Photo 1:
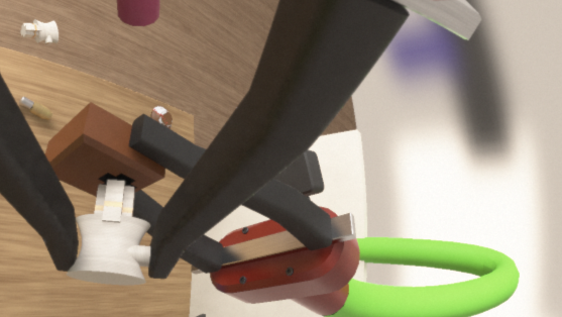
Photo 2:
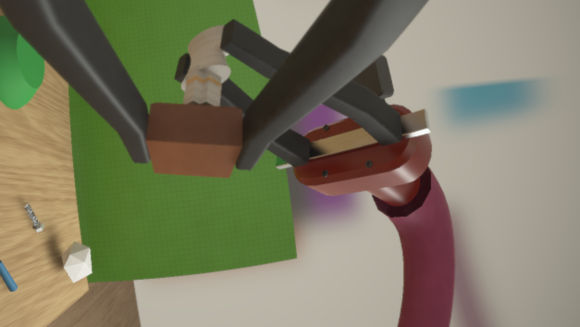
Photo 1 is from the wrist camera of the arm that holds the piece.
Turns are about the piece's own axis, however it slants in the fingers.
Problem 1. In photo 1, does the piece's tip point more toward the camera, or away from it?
Away
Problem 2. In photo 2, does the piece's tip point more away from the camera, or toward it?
Toward
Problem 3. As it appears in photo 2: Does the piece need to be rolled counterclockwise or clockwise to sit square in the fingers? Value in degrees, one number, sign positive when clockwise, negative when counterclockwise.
-4
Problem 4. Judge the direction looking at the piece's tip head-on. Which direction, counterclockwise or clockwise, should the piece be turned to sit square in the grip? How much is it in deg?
Counterclockwise, 4°
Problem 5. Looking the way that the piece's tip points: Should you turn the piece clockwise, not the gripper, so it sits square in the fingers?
Yes
